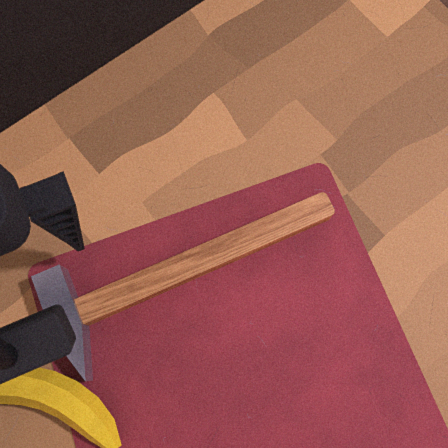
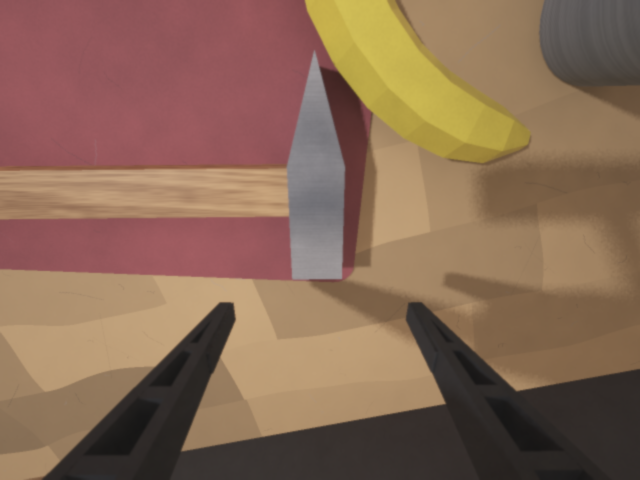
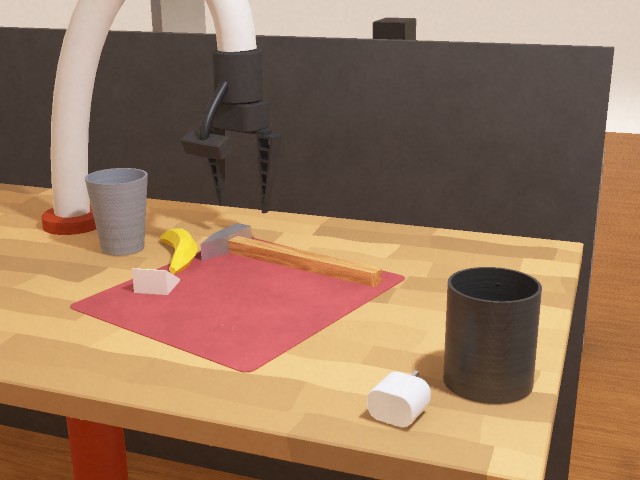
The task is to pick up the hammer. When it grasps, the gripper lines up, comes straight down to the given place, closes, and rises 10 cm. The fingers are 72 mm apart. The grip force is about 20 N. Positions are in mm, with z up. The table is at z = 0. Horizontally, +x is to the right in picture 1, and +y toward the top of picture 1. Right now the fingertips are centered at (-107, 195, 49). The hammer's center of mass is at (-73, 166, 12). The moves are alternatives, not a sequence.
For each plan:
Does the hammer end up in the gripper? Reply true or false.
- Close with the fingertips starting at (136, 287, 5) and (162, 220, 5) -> false
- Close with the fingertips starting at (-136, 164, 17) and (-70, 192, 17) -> true
